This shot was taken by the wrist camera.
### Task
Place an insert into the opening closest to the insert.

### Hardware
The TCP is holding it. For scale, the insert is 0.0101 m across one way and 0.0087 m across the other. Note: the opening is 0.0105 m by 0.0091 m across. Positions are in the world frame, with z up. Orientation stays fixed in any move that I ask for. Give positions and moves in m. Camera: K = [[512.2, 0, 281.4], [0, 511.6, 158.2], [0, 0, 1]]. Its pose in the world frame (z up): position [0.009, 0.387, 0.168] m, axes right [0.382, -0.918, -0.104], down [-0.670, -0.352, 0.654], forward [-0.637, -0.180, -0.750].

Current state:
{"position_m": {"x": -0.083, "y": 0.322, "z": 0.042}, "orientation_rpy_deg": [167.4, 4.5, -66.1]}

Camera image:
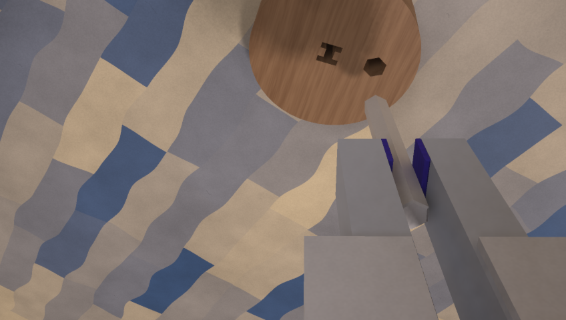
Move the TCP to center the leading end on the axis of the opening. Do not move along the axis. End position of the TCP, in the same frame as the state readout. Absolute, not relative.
{"x": -0.081, "y": 0.322, "z": 0.042}
